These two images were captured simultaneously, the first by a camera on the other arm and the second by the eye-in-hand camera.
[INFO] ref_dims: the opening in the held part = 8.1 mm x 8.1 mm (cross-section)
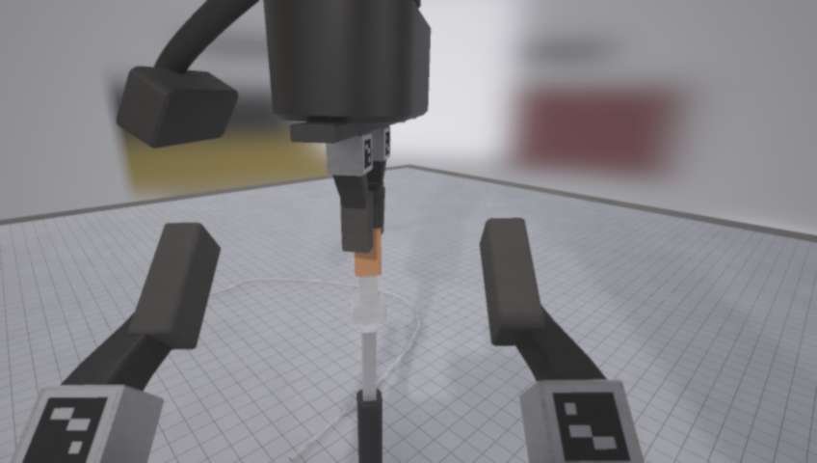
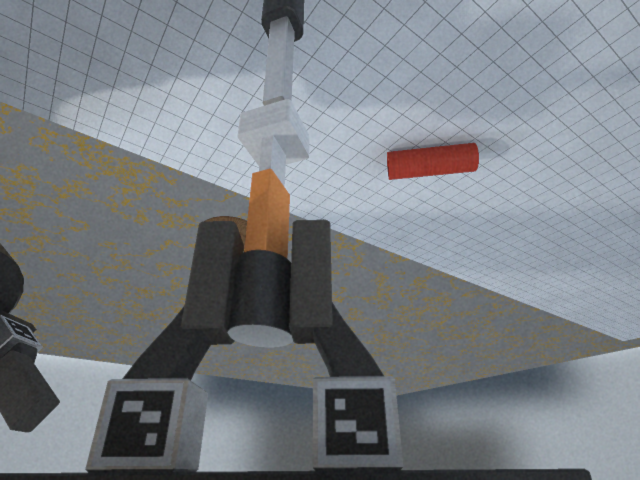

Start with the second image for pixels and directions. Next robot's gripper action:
It's lined up and straight, so push it straight on.
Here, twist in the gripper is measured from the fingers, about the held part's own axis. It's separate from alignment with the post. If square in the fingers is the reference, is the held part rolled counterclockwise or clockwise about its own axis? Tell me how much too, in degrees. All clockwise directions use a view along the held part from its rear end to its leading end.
Counterclockwise, 19°
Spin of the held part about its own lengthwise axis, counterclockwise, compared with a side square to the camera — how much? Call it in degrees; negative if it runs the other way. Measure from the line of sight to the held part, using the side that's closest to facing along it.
+28
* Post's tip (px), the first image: (368,328)
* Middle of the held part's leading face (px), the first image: (368,315)
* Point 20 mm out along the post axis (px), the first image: (368,297)
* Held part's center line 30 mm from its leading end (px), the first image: (367,265)
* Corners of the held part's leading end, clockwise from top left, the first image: (351,308), (382,306), (386,322), (353,324)
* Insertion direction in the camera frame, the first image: [-0.01, 0.94, 0.33]
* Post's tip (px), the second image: (277,107)
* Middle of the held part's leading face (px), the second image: (275,125)
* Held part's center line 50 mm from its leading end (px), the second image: (266,255)
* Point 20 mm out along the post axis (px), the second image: (274,149)
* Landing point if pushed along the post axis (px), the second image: (277,107)
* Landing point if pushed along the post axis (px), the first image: (368,328)
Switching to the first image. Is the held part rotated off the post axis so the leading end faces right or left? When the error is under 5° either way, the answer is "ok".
ok
